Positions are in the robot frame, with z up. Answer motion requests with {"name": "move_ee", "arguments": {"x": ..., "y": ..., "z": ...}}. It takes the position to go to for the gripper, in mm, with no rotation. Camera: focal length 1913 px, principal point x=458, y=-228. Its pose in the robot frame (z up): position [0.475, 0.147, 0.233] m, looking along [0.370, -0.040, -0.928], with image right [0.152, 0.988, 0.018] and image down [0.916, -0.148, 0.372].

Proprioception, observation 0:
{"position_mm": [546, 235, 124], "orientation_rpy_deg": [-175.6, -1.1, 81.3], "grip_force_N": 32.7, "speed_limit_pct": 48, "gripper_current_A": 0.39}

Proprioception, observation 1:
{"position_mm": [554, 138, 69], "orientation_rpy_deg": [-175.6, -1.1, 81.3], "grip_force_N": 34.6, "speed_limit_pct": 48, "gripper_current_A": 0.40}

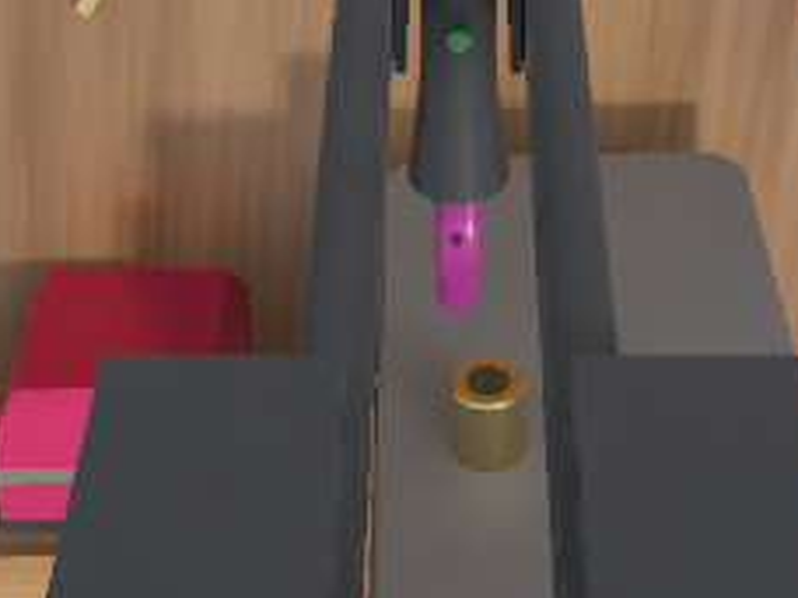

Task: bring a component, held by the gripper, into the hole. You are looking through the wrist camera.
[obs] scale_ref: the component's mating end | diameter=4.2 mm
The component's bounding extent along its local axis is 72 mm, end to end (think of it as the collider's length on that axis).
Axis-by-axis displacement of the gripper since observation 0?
[8, -97, -55]

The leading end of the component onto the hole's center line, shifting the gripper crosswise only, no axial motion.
{"name": "move_ee", "arguments": {"x": 554, "y": 141, "z": 67}}
